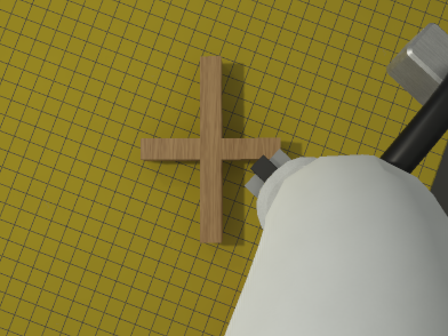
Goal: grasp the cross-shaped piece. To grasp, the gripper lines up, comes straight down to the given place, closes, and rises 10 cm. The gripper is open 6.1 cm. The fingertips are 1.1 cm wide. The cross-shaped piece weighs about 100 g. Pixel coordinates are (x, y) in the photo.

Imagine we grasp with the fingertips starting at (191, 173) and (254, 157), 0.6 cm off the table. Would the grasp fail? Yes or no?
Yes
